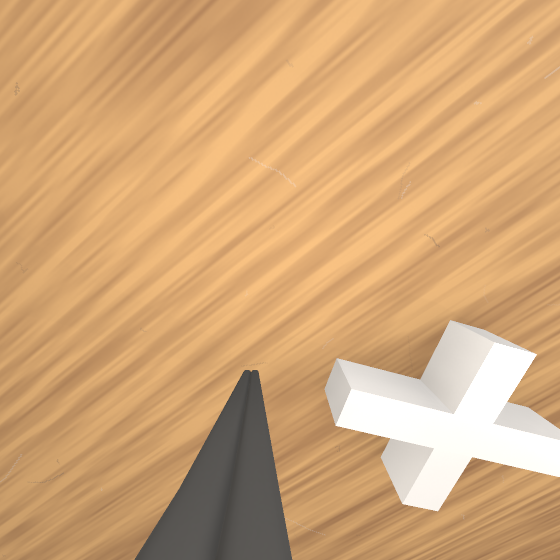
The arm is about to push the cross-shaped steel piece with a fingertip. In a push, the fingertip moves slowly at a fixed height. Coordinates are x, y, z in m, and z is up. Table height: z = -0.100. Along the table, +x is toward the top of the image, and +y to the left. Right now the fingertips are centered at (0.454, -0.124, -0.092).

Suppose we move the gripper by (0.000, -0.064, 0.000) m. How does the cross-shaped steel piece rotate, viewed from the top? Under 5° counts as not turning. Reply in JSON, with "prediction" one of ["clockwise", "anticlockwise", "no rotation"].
{"prediction": "clockwise"}

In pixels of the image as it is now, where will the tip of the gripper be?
(405, 381)

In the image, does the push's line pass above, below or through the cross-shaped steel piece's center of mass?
Above it

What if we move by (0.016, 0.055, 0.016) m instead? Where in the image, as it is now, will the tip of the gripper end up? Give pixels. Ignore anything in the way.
(67, 375)

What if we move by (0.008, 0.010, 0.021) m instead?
(208, 409)
